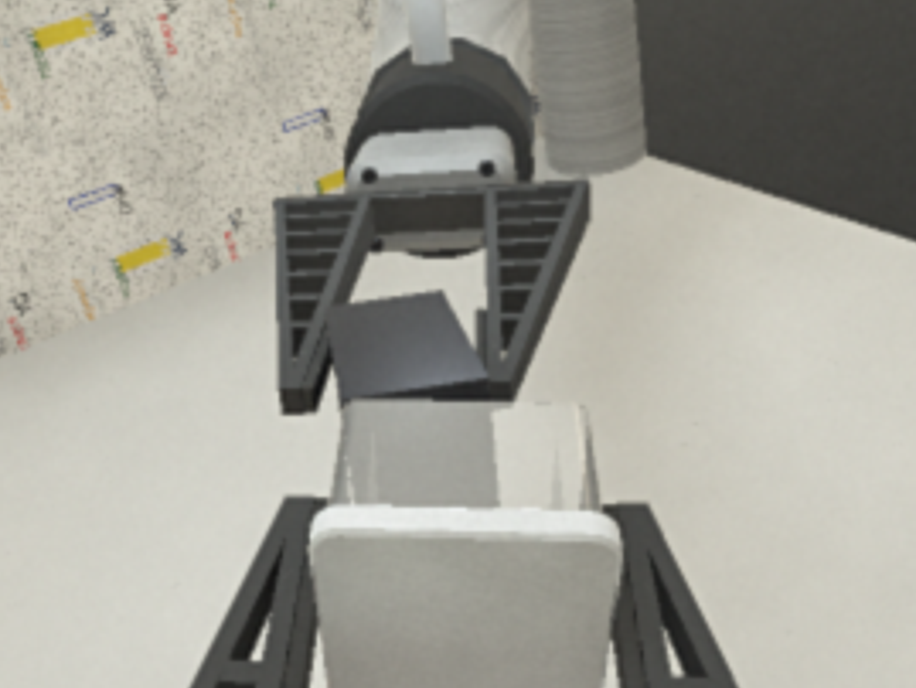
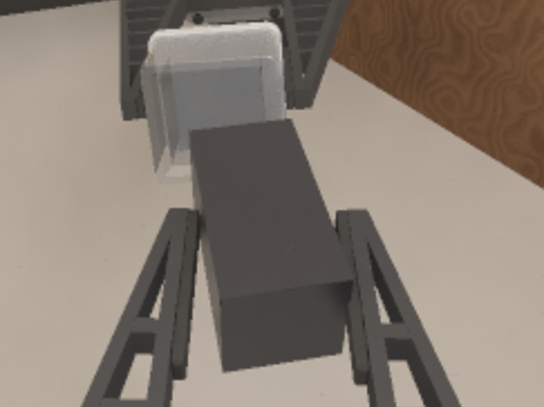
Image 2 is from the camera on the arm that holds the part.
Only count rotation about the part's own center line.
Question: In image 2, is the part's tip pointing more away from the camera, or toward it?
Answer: Away

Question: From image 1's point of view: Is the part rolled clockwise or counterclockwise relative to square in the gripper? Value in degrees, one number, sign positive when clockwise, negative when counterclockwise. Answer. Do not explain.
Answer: -2
